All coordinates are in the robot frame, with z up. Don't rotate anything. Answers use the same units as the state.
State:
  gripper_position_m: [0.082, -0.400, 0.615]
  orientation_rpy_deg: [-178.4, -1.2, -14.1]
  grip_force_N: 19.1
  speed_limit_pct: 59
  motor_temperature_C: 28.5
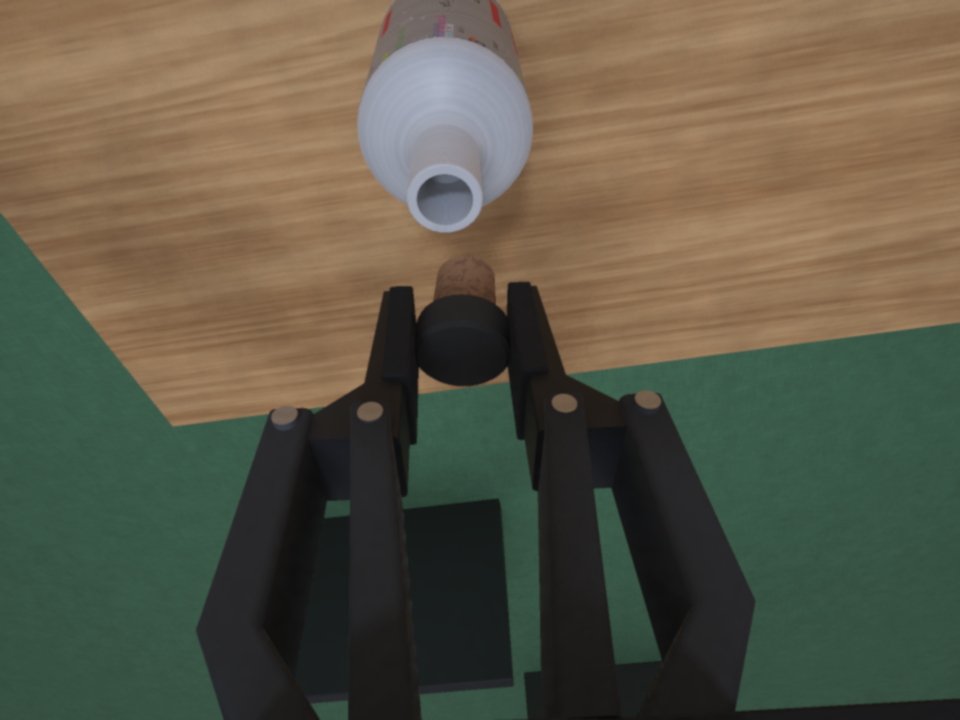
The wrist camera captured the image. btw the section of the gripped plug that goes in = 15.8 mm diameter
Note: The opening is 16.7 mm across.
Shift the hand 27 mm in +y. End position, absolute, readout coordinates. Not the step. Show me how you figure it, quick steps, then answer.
Now at [0.082, -0.400, 0.615]
Move by [0.000, 0.027, 0.000]
x: 0.082 + 0.000 = 0.082
y: -0.400 + 0.027 = -0.373
z: 0.615 + 0.000 = 0.615
=> [0.082, -0.373, 0.615]

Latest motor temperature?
28.5 C
